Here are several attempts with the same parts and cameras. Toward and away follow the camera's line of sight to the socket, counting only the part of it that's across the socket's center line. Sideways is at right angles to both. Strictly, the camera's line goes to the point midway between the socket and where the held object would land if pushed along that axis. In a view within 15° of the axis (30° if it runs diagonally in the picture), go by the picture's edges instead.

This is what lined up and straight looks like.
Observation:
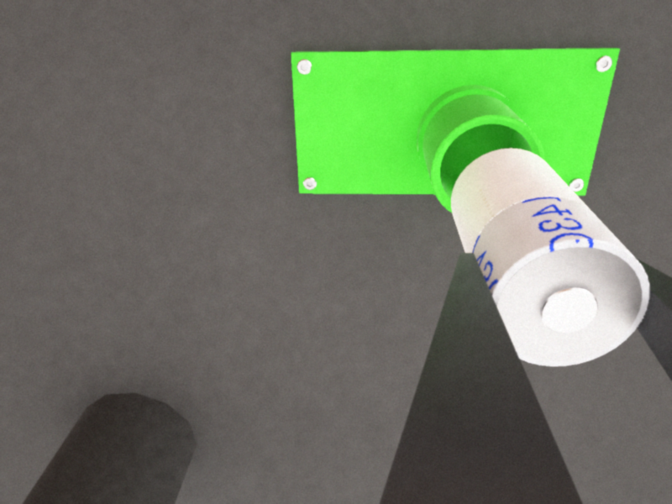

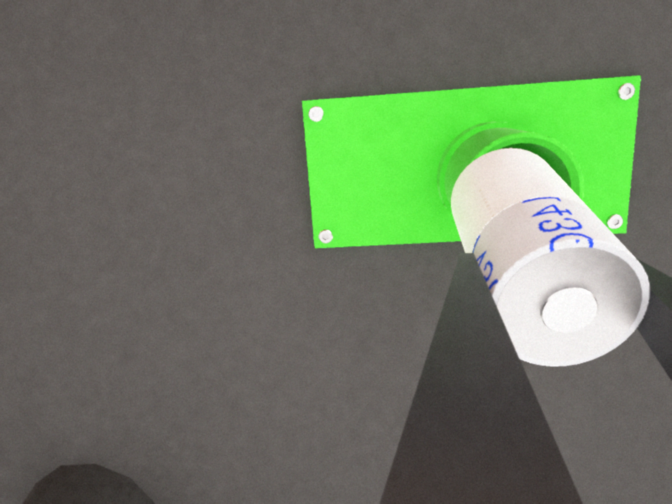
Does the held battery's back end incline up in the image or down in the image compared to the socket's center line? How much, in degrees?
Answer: 12° down
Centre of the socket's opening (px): x=521, y=194
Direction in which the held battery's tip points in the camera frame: [0.07, -0.48, 0.87]
